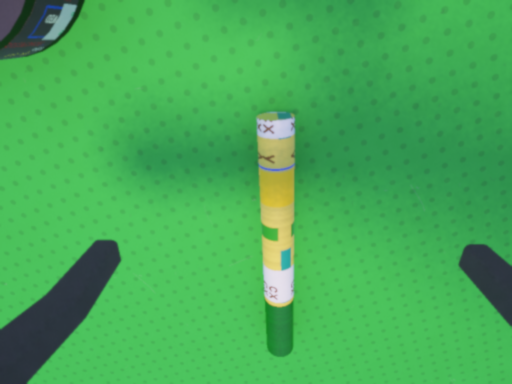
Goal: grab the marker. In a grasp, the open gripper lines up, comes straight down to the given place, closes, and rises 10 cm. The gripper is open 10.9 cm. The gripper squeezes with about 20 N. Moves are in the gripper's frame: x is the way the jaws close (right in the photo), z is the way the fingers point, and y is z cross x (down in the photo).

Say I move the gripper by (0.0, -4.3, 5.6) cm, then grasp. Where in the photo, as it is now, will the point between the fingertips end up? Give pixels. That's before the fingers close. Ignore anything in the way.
(283, 86)

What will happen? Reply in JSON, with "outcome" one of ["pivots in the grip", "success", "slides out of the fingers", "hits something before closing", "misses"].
{"outcome": "misses"}
